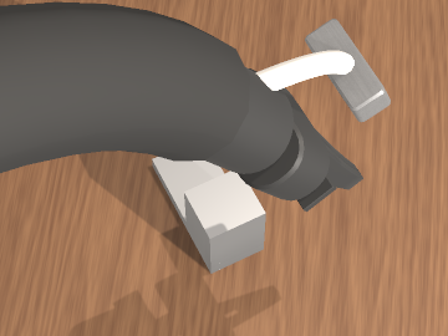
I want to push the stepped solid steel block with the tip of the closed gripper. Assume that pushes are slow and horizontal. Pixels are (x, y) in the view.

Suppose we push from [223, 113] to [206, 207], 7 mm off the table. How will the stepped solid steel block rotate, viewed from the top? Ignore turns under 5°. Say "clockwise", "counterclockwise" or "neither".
counterclockwise
